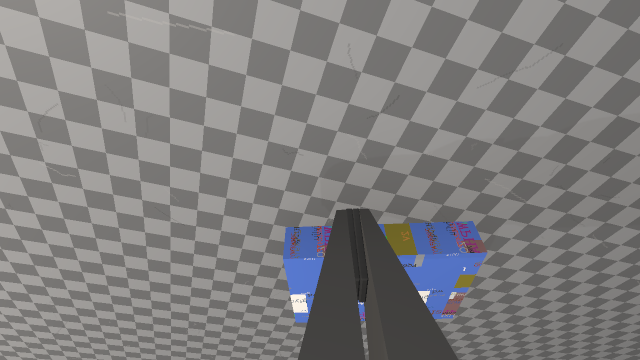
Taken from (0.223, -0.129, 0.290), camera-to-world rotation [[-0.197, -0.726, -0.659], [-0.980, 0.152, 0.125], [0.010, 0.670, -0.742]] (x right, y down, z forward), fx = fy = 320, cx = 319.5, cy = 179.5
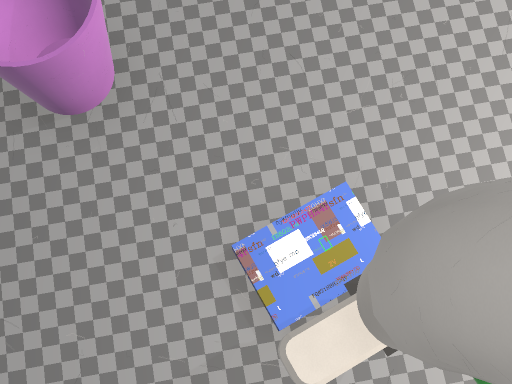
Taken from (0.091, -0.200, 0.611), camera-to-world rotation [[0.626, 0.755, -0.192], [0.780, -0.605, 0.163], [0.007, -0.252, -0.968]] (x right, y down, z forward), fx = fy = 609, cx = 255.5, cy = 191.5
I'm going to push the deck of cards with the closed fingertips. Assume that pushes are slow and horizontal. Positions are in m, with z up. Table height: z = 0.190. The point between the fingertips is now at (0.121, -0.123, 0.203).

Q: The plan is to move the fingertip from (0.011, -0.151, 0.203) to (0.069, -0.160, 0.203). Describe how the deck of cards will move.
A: It slides, and turns counterclockwise by about 35° (seen from above).
